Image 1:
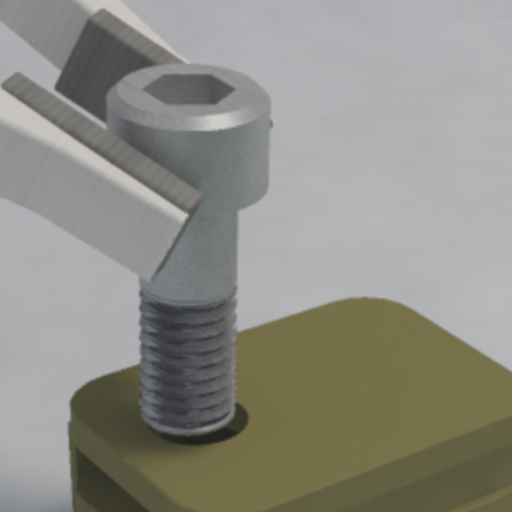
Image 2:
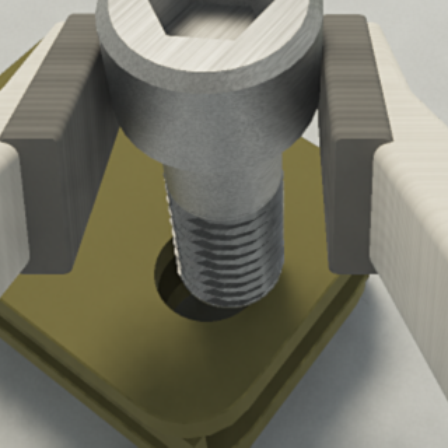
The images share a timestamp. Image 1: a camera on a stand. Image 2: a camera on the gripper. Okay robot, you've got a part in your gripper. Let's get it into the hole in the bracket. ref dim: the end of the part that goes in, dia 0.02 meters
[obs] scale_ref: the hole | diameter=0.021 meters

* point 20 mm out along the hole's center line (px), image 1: (195, 334)
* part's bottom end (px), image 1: (187, 412)
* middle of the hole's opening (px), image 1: (198, 419)
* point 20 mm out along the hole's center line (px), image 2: (203, 216)
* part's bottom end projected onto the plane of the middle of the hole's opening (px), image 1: (188, 429)
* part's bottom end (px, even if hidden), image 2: (231, 262)
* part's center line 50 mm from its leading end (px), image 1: (188, 189)

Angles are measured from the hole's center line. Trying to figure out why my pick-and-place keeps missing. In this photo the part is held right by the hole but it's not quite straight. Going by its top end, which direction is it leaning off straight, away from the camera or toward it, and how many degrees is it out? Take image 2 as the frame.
Away from the camera, 2°

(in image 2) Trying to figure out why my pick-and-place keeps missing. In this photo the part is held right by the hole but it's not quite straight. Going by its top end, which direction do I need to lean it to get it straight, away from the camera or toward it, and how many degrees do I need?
Toward the camera, 2°
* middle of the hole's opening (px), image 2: (209, 270)

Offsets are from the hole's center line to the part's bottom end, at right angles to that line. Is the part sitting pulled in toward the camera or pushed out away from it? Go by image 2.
Pulled in toward the camera, 1.0 mm.
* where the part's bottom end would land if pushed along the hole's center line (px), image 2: (232, 272)
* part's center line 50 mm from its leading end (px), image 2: (217, 93)

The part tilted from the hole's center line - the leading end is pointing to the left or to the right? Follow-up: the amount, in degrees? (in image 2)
0°

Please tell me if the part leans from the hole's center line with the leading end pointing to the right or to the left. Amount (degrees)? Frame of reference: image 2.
0°
